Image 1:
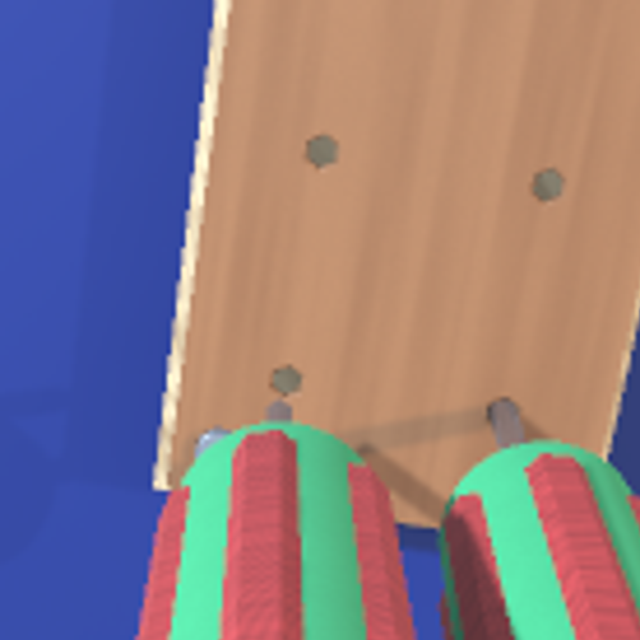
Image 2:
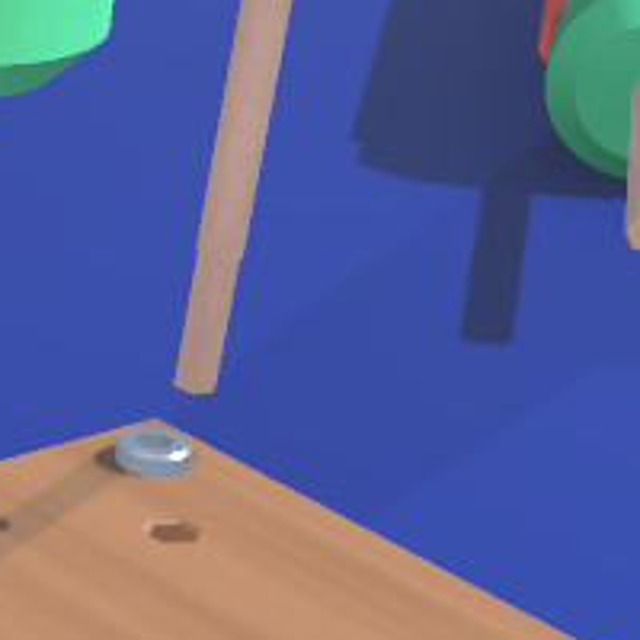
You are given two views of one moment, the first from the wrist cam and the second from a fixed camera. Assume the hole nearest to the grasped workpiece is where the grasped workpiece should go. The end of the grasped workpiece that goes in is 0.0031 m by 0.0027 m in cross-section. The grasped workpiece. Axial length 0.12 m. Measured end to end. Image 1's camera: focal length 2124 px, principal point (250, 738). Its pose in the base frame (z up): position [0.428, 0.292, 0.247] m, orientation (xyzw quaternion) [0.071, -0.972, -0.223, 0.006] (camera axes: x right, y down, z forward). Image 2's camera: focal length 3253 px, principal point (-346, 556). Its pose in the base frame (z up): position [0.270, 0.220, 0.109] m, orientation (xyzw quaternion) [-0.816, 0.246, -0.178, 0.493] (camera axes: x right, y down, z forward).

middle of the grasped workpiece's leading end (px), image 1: (279, 412)
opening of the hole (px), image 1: (287, 382)
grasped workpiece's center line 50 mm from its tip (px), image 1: (279, 548)
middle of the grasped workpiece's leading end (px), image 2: (194, 386)
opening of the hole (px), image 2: (171, 530)
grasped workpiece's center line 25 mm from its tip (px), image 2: (259, 37)
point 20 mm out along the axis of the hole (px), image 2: (207, 259)
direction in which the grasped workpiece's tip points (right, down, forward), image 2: [-0.08, 0.87, 0.49]
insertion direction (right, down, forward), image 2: [-0.05, 0.89, 0.45]
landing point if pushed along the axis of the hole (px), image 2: (176, 525)
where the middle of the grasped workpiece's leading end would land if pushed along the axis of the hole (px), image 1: (280, 385)

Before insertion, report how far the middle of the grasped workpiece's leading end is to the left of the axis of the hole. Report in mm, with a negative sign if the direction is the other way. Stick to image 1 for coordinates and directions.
1

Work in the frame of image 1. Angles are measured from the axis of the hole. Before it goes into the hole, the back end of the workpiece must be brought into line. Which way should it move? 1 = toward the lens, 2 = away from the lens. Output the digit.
2

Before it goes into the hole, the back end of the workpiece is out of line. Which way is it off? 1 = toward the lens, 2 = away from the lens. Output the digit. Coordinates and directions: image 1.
1

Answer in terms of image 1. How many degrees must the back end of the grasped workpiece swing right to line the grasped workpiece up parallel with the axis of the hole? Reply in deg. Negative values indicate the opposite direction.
0

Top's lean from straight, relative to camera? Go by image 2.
2° toward the camera.

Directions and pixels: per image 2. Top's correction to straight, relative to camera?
2° away from the camera.

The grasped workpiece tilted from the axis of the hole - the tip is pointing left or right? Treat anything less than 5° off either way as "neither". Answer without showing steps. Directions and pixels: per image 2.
neither

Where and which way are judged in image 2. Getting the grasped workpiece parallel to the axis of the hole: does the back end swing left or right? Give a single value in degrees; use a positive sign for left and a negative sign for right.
3
